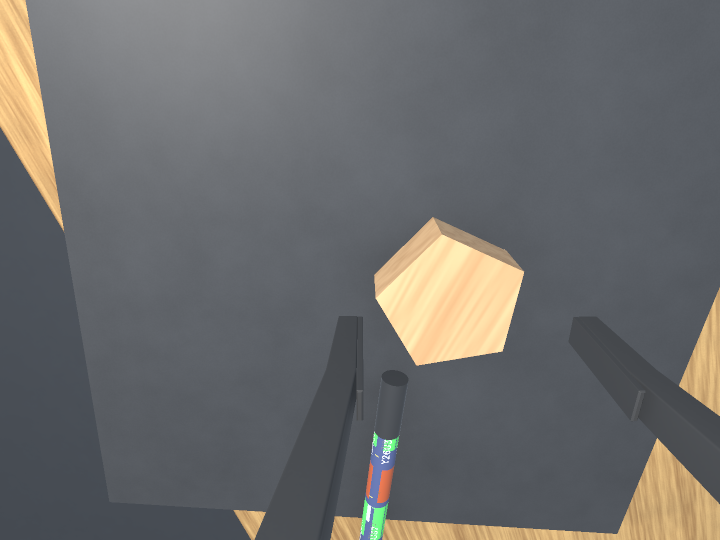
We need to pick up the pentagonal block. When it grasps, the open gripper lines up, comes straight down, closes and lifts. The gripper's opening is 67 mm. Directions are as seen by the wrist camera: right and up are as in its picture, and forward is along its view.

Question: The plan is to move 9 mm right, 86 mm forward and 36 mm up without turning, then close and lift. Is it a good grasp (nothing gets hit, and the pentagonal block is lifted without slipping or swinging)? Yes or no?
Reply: No

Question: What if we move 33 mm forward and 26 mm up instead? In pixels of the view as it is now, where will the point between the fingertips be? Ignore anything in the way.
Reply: (447, 253)

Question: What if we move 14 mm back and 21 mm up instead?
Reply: (477, 262)

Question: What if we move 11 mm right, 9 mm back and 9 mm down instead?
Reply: (509, 361)

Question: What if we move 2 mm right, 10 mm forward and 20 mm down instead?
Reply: (464, 383)
